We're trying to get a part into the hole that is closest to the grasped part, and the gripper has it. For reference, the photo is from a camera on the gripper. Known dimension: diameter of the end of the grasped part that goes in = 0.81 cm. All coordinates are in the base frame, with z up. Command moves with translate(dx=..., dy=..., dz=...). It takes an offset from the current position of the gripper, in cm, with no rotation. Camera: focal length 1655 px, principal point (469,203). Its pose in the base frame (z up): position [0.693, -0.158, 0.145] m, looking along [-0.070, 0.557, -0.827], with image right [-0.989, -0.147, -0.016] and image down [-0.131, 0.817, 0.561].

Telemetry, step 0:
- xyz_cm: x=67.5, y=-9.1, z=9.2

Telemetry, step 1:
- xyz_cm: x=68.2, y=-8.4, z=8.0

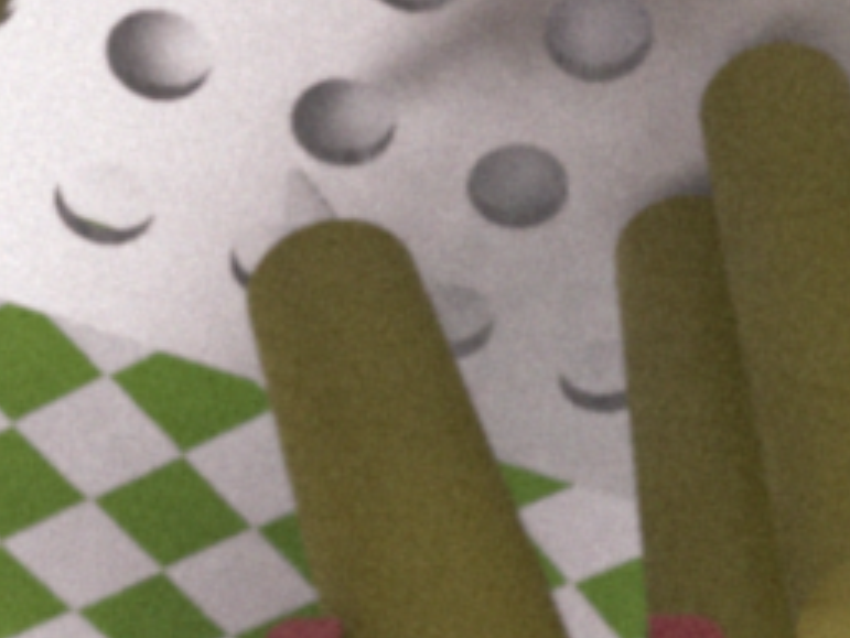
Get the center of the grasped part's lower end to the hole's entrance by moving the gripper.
translate(dx=-0.3, dy=-0.1, dz=-0.7)
